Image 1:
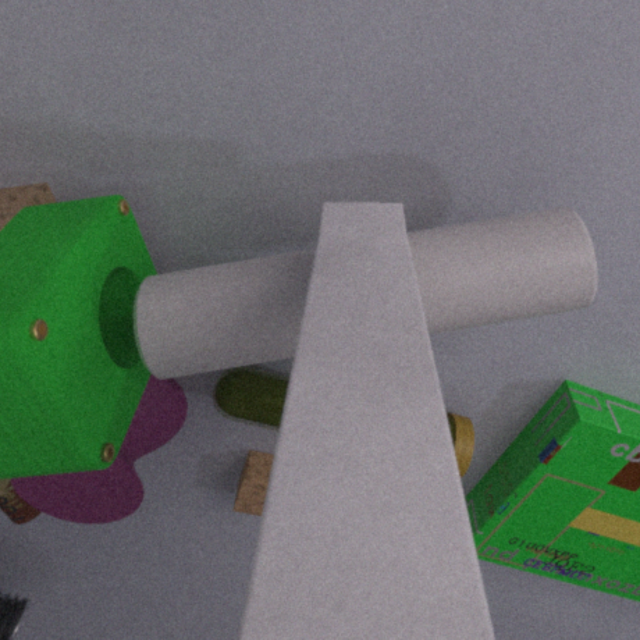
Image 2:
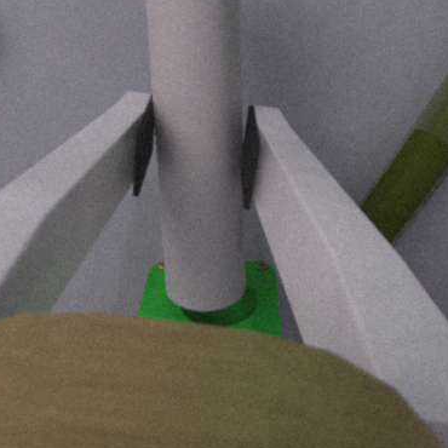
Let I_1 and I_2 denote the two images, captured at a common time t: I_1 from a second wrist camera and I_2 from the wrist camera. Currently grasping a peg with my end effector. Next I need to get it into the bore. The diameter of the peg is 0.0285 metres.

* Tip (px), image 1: (152, 327)
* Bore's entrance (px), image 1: (125, 316)
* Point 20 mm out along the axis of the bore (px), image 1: (190, 309)
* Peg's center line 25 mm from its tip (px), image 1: (241, 312)
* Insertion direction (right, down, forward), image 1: [-0.99, 0.12, 0.08]
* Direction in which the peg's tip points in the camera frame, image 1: [-0.99, 0.17, 0.01]
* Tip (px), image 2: (205, 291)
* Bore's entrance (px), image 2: (218, 300)
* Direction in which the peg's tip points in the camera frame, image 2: [0.05, 0.95, 0.31]
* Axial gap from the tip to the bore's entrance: 13 mm
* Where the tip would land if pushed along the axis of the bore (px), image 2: (207, 319)
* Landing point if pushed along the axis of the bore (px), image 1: (107, 333)
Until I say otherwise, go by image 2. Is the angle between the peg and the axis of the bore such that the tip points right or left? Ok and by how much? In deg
0.7° left
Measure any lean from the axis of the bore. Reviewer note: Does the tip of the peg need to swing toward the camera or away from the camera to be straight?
The tip needs to swing 5.1° away from the camera.
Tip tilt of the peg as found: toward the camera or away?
As found, the tip is tilted 5.1° toward the camera.
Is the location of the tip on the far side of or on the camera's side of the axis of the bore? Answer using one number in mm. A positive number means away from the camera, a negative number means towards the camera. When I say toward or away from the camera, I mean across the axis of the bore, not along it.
-11
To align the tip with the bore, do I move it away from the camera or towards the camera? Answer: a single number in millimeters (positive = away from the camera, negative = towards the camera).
11
